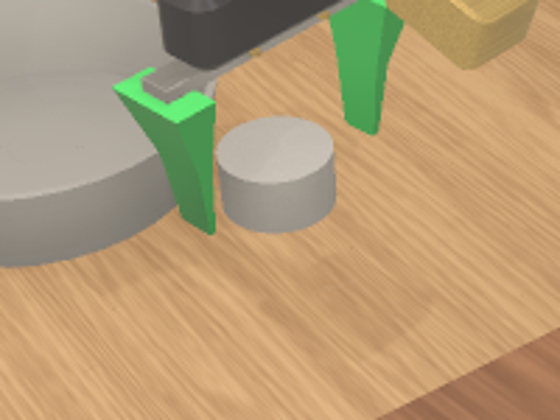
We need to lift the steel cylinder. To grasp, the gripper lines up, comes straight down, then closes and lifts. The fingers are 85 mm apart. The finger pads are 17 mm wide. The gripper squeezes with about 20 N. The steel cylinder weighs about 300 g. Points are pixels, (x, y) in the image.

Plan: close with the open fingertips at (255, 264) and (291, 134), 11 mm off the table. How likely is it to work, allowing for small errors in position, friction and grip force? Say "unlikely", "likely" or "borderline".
likely
